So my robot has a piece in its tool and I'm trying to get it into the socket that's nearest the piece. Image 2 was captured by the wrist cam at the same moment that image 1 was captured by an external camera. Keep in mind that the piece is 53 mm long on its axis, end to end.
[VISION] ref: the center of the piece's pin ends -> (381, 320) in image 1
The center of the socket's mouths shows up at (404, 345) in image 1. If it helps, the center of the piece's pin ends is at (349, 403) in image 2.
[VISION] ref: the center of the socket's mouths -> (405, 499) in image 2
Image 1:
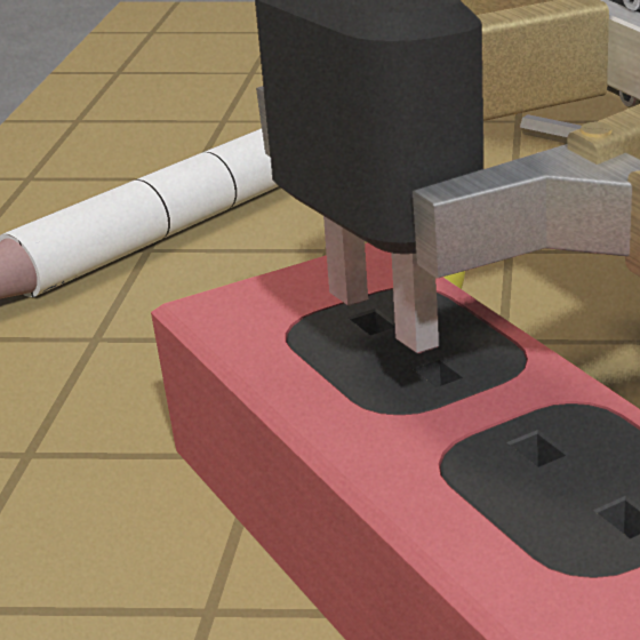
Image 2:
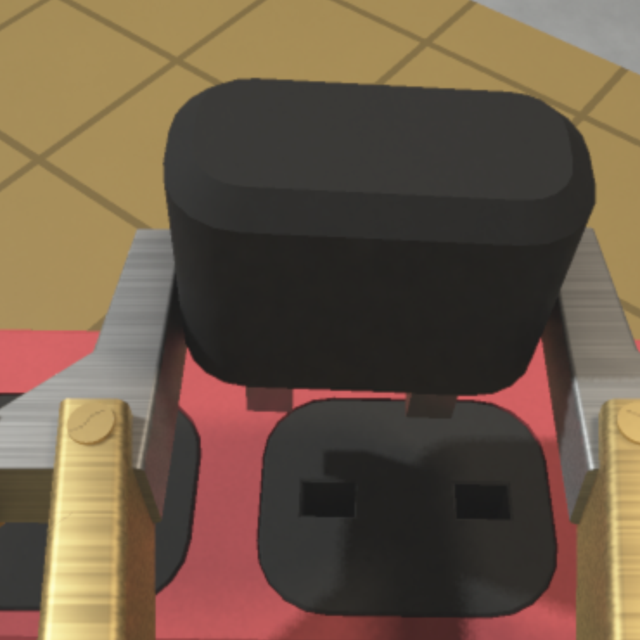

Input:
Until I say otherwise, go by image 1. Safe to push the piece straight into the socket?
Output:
No. Tilt the piece's back end 3.6° towards the camera, pivoting on its tip. Shift the piece 3.5 mm right and 11.5 mm away from the camera. Then slide it straight in.
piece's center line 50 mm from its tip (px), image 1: (363, 8)
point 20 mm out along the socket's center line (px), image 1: (397, 242)
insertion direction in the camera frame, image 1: [0.01, 0.83, 0.55]
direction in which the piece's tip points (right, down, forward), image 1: [0.00, 0.87, 0.50]
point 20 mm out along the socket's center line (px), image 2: (415, 428)
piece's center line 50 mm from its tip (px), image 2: (381, 158)
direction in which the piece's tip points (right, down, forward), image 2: [-0.06, 0.60, 0.80]
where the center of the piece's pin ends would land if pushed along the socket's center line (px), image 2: (348, 444)
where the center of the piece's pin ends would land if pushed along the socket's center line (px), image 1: (386, 380)
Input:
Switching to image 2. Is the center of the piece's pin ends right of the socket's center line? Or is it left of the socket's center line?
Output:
left
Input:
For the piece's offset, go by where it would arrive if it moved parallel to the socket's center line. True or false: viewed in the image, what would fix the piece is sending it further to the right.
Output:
True
